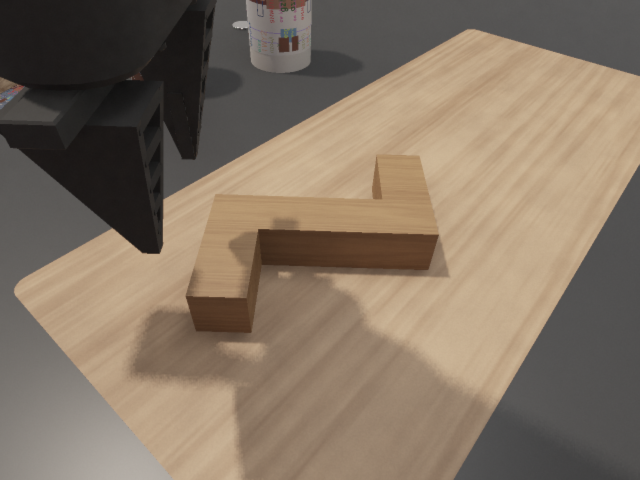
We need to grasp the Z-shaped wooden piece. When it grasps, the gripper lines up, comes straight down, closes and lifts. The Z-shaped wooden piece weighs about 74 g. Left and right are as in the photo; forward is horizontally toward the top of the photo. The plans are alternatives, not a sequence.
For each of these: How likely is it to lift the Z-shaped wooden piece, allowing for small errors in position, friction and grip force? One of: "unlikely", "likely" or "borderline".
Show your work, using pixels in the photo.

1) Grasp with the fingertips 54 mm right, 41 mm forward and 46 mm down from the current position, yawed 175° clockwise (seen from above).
Open fingertips: [316, 190] and [321, 253]
Their height above the table: 21 mm
Way in: clear.
The fingers overlap it by 4 mm from their tips.
Width at the pads: 25 mm
Once gripped, the pads press on it about 5° from head-on.
Weight: about 74 g
Center of mass: [322, 232], 2 mm horizontally from the middle of where it's gripped
The pads can hold that.
Answer: likely

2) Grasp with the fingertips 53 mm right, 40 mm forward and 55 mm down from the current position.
Open fingertips: [316, 266] and [318, 203]
Their height above the table: 13 mm
Way in: clear.
The fingers overlap it by 13 mm from their tips.
Width at the pads: 24 mm
Once gripped, the pads press on it head-on.
Weight: about 74 g
Center of mass: [322, 232], 2 mm horizontally from the middle of where it's gripped
The pads can hold that.
Answer: likely

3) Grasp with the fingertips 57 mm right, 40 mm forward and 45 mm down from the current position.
Open fingertips: [325, 252] and [326, 189]
Their height above the table: 22 mm
Way in: clear.
The fingers overlap it by 3 mm from their tips.
Width at the pads: 24 mm
Once gripped, the pads press on it head-on.
Weight: about 74 g
Center of mass: [322, 232], 2 mm horizontally from the middle of where it's gripped
The pads can hold that.
Answer: likely
